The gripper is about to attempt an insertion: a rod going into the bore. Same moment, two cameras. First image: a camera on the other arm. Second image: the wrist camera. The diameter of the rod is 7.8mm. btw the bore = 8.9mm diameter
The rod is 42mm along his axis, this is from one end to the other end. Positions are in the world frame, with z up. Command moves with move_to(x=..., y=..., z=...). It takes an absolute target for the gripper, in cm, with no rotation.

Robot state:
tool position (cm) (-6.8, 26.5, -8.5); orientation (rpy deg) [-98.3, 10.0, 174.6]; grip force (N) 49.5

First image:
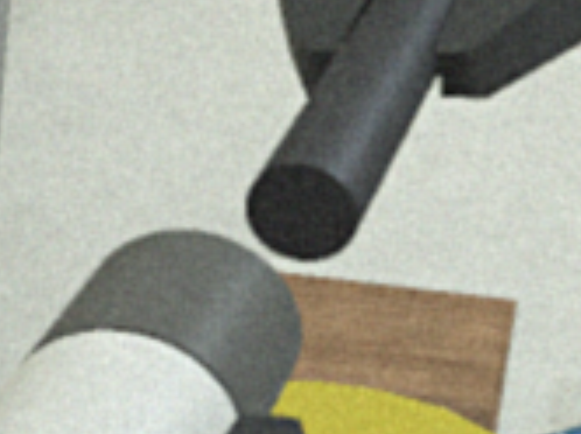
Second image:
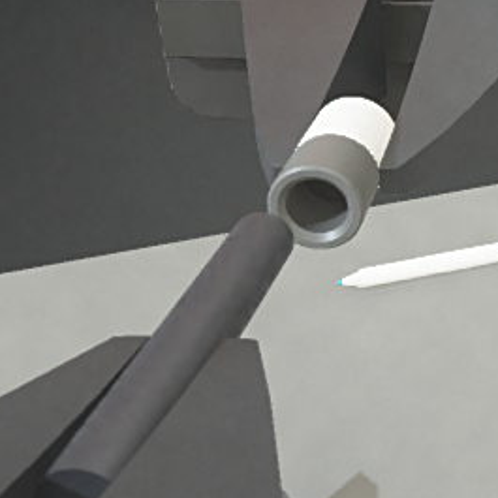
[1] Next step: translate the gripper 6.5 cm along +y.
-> move_to(x=-6.8, y=33.0, z=-8.5)
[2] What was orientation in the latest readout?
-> [-98.3, 10.0, 174.6]
